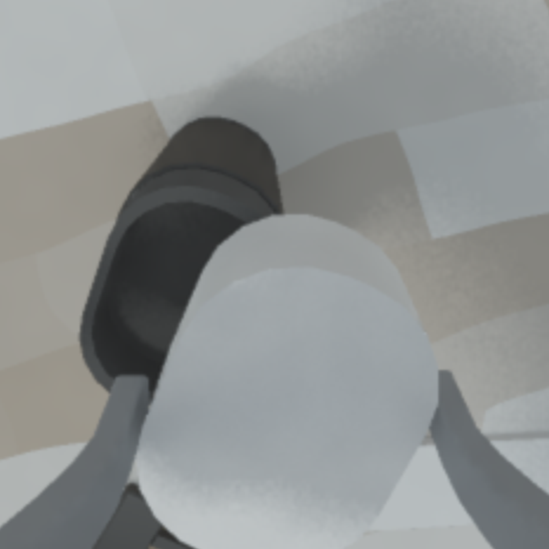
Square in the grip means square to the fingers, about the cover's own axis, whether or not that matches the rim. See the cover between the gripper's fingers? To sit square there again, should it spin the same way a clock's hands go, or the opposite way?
It should spin the opposite way to a clock's hands, by 24°.
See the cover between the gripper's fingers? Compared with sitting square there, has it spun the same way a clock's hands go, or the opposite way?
It has spun the same way as a clock's hands, by 24°.
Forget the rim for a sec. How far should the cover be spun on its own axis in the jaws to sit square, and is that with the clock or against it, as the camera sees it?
24 degrees against the clock
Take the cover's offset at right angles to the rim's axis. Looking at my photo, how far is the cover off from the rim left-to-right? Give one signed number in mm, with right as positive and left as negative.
+19.3 mm
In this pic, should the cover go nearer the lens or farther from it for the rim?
Nearer
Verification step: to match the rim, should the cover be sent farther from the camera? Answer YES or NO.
NO
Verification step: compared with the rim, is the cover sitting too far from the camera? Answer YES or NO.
YES
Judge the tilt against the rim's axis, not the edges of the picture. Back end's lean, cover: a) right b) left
b
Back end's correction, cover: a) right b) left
a
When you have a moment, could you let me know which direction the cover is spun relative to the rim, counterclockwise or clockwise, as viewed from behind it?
Clockwise
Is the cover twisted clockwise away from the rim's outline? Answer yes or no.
Yes
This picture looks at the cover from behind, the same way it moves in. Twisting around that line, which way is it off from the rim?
Clockwise.
